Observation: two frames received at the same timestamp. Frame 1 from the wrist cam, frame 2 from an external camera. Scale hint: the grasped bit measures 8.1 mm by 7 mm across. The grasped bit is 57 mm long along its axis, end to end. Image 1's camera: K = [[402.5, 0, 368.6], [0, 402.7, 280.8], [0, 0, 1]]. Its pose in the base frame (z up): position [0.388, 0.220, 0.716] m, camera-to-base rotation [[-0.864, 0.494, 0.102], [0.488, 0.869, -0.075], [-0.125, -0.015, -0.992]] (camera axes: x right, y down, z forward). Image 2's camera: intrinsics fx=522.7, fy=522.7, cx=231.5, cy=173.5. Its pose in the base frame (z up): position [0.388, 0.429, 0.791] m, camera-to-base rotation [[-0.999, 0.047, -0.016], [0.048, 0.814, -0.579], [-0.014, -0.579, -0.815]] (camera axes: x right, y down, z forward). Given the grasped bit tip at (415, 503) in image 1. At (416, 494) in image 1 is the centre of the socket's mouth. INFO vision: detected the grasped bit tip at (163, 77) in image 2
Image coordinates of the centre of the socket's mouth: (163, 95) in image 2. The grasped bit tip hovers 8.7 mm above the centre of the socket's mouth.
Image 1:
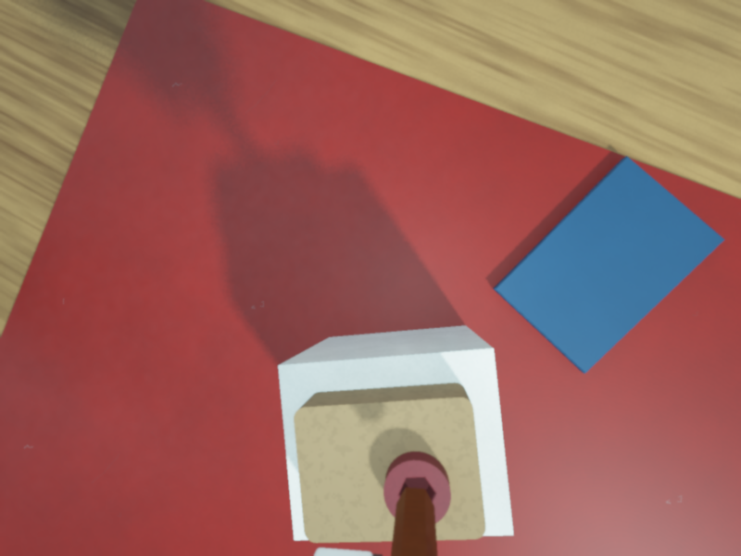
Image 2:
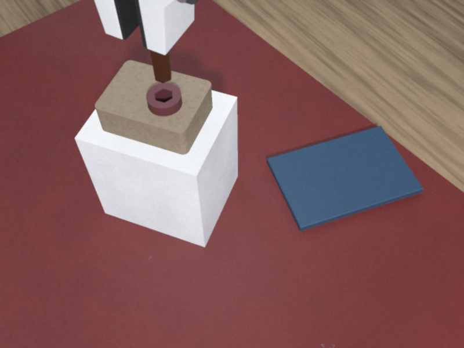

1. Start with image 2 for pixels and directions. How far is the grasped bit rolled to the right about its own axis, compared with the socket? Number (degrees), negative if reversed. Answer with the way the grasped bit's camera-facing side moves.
-6
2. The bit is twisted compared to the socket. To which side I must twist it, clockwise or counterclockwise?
Counterclockwise
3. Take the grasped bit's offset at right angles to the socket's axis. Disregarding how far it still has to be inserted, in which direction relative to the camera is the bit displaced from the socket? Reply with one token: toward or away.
away
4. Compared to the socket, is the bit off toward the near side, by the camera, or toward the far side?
Toward the far side, 2.1 mm.
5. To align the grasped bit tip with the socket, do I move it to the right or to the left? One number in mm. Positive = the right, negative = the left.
-1.3
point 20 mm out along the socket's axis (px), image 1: (416, 548)
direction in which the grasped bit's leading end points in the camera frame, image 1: [0.13, 0.02, 0.99]
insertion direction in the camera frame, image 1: [0.13, 0.02, 0.99]
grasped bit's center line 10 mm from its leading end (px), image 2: (160, 60)
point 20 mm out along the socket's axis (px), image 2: (157, 61)
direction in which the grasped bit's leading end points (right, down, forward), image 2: [0.01, 0.58, 0.81]
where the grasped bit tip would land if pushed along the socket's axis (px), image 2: (165, 91)
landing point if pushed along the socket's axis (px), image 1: (415, 483)
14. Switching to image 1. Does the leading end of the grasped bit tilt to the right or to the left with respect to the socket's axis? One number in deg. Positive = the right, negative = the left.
0
